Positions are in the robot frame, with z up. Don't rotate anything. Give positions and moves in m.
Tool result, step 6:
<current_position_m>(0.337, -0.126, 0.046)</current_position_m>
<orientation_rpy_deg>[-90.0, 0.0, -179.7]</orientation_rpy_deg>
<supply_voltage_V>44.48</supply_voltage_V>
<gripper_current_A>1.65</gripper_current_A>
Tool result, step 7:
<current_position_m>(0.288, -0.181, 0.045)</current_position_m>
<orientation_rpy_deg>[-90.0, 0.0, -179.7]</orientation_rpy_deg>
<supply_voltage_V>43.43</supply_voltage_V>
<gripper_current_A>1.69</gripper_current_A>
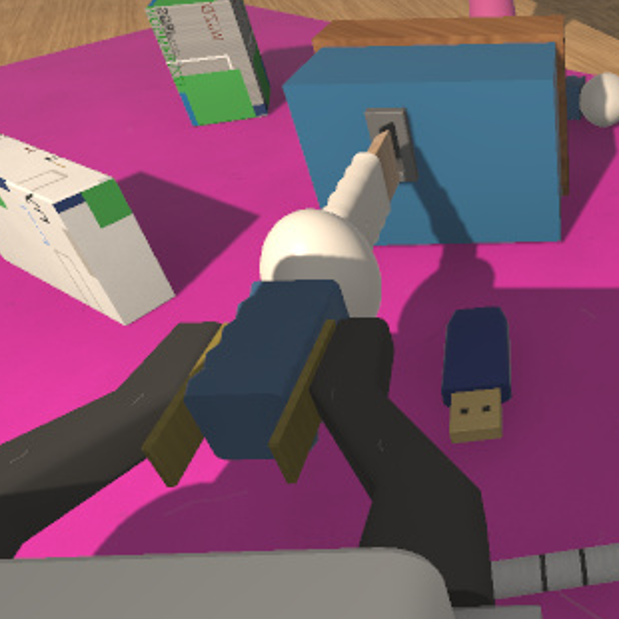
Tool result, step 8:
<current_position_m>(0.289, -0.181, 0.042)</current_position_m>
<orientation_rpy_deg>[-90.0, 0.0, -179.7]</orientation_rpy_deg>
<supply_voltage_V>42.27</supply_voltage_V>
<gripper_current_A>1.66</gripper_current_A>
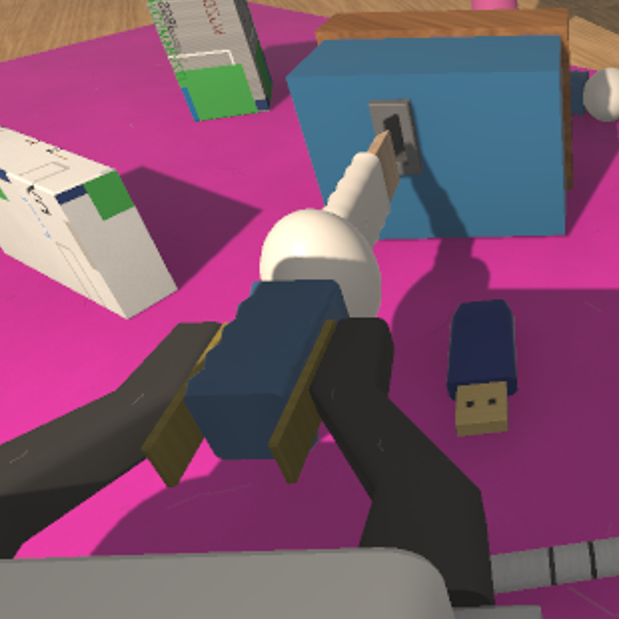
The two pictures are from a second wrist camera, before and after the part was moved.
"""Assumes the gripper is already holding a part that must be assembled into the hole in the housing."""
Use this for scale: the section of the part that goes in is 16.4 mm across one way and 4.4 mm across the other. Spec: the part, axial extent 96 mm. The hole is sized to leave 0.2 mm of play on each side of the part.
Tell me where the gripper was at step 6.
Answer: (0.337, -0.126, 0.046)
